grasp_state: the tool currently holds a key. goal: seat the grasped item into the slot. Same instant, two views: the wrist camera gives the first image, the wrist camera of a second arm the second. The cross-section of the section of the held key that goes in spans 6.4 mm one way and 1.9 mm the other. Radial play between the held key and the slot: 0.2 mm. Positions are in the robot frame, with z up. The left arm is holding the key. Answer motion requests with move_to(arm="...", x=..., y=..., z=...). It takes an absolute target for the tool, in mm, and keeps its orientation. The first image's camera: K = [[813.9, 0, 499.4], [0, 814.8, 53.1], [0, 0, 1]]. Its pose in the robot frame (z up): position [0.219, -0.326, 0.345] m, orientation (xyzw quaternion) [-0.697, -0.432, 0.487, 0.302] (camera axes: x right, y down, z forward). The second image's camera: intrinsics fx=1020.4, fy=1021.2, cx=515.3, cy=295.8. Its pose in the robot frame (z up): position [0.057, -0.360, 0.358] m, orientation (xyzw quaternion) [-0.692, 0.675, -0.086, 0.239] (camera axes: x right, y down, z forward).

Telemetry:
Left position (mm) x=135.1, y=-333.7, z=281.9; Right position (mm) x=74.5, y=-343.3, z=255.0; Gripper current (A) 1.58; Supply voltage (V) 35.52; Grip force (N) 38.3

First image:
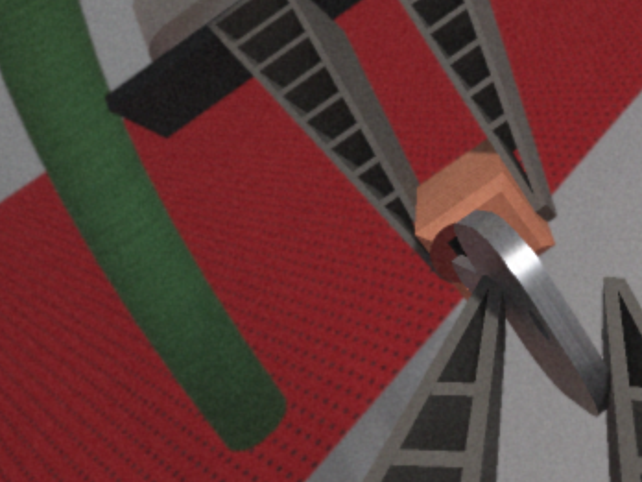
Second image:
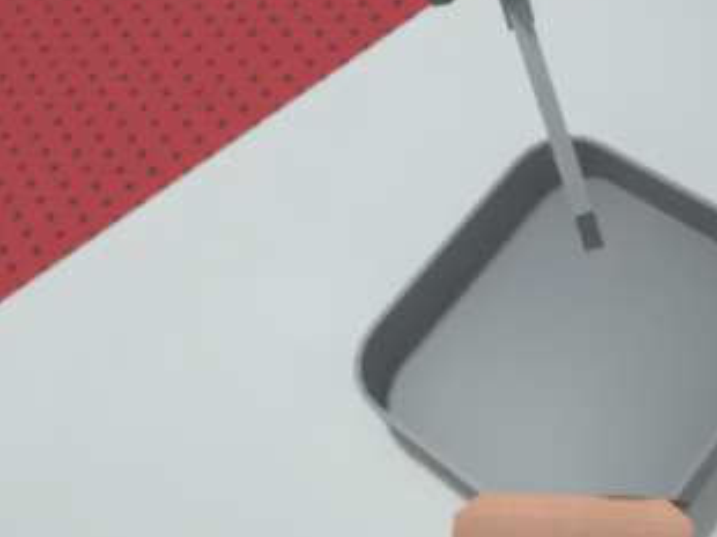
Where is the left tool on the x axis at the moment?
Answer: 135.1
